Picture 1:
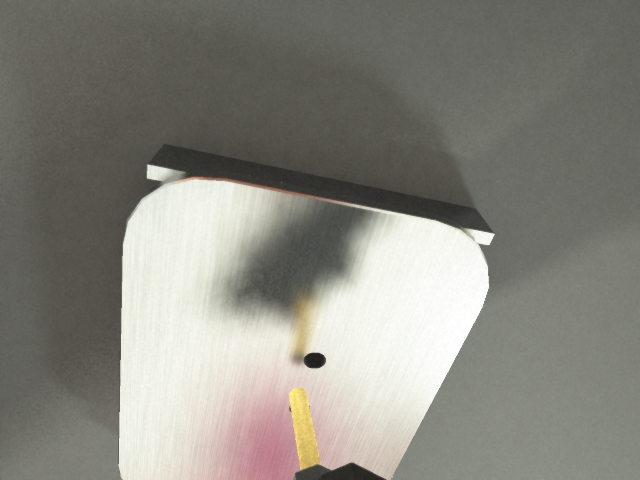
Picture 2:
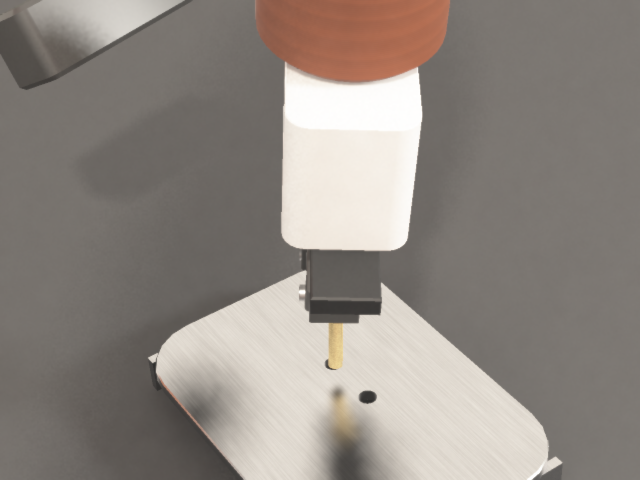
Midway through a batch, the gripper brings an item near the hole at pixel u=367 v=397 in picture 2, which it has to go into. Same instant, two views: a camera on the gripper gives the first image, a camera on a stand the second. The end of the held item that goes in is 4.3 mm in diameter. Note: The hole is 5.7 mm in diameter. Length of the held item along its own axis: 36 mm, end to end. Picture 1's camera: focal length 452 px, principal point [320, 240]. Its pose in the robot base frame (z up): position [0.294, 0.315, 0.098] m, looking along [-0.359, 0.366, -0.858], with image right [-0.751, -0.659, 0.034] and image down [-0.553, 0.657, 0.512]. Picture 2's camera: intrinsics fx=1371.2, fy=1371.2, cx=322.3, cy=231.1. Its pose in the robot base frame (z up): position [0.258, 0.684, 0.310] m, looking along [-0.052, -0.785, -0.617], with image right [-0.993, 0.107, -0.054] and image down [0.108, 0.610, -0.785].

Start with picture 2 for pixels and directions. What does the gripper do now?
Swing the item's rear end 3 deg to the left and 9 deg nearer to the camera, pivoting on its tip. Shift the item 9.1 mm to the right and 8.5 mm nearer to the camera. Then push it straight in.
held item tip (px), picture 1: [297, 394]
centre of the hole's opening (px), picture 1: [299, 408]
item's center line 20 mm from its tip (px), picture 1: [310, 467]
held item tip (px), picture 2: [335, 364]
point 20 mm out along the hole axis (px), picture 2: [365, 348]
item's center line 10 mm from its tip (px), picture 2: [335, 337]
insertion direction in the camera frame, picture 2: [0.05, 0.79, 0.62]
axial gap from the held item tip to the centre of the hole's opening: 5.9 mm
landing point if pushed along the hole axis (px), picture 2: [336, 378]
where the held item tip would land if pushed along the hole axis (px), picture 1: [297, 375]
